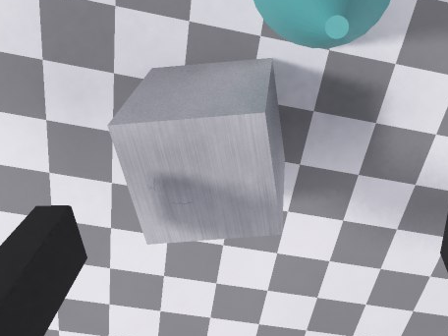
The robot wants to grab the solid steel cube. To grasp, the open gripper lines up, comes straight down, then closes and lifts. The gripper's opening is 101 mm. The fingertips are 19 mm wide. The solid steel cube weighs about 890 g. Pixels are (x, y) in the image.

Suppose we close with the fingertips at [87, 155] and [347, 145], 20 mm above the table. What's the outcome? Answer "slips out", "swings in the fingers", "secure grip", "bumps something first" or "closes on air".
secure grip
